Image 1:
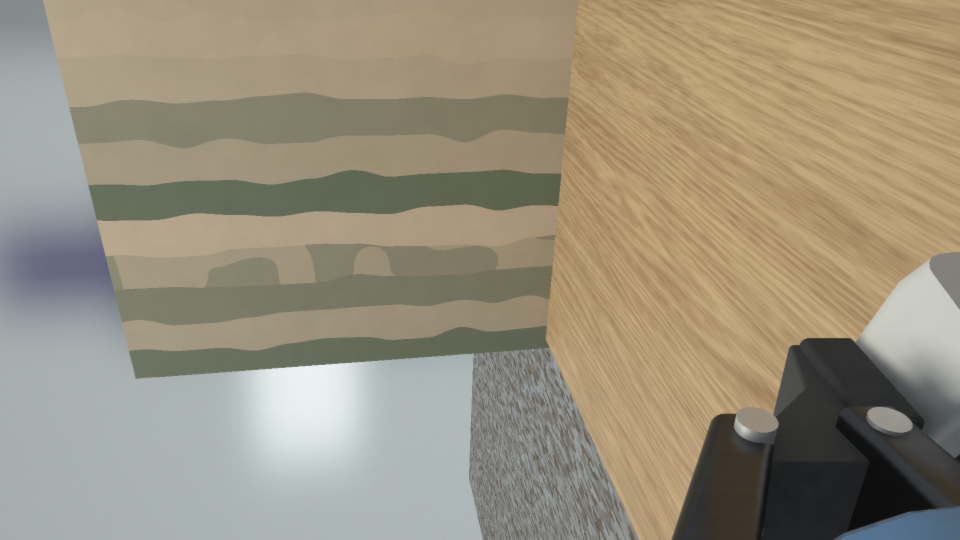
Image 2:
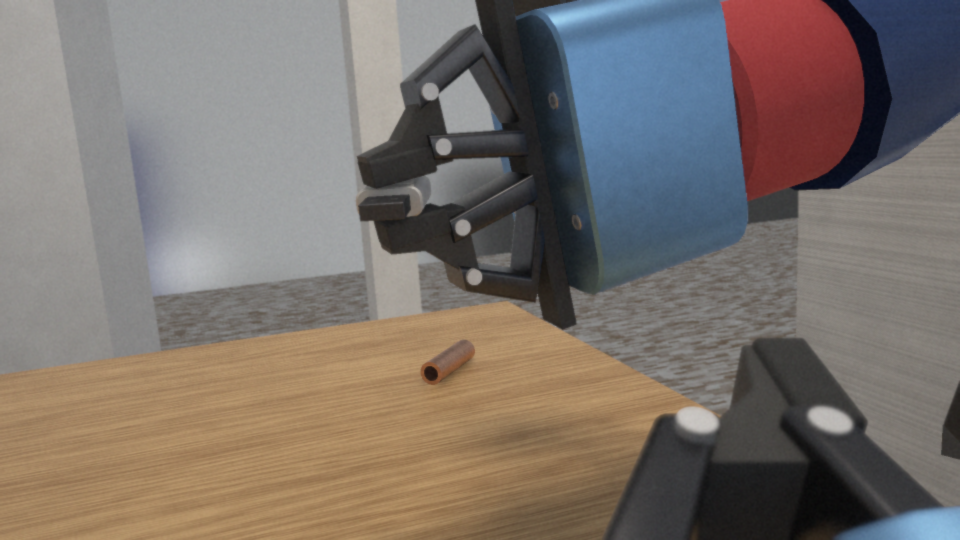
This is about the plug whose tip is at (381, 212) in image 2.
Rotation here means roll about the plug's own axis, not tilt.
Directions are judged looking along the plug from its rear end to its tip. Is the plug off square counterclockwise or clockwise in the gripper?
Counterclockwise
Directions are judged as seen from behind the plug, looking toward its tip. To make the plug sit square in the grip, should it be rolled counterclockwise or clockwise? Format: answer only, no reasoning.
Clockwise
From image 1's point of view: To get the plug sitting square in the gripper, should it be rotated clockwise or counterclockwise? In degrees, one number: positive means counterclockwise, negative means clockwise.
-9
